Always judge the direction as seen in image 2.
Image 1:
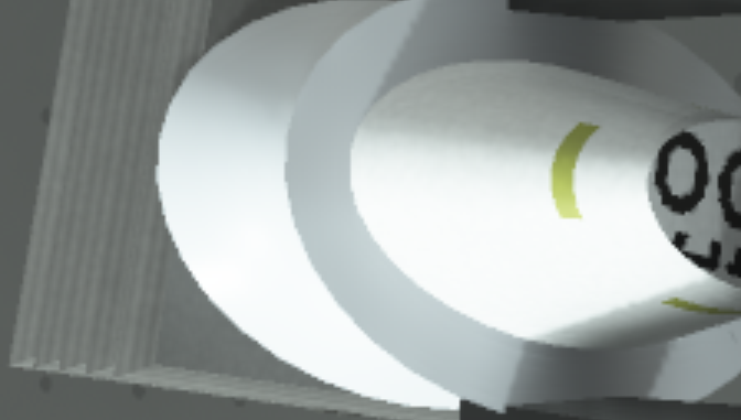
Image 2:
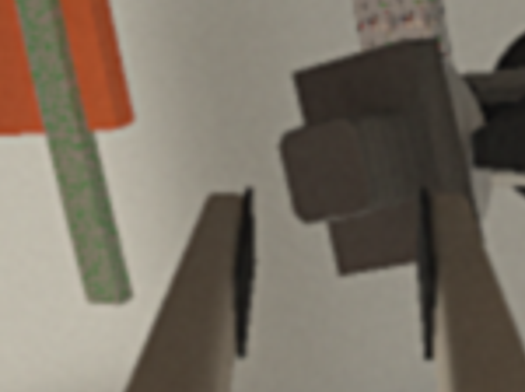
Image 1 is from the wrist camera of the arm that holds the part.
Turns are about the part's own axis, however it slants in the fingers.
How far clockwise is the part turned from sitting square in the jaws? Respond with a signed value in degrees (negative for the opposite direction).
-9.9

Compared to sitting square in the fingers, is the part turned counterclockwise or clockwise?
Counterclockwise

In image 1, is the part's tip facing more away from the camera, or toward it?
Away
